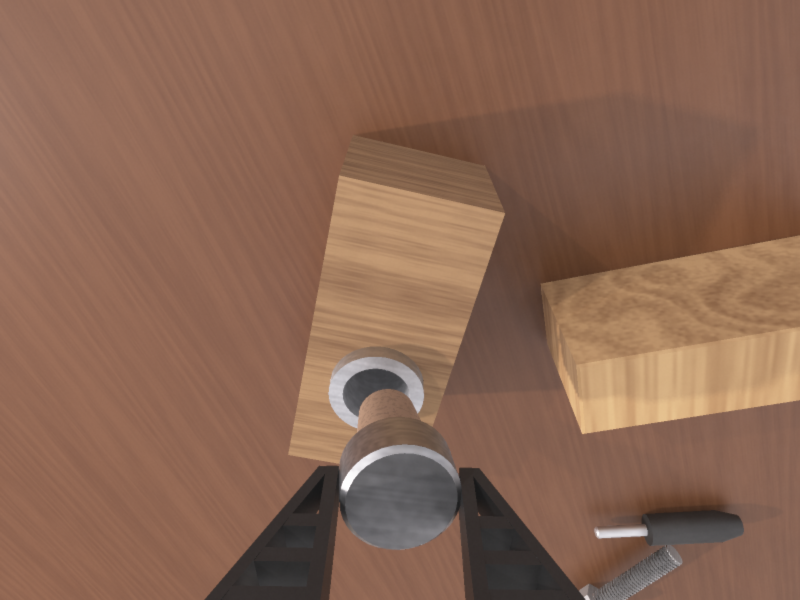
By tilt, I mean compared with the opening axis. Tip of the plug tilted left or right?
Left

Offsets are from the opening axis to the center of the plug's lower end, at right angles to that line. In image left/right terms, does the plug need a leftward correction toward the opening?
Yes

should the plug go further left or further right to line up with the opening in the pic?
further left

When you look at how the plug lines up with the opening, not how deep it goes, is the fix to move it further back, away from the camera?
Yes

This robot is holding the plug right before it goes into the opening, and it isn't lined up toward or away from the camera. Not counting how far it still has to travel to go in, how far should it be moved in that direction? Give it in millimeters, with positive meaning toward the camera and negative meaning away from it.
-1 mm

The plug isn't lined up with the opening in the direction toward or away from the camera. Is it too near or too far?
Too near

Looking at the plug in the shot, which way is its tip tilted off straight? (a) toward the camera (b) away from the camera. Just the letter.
b
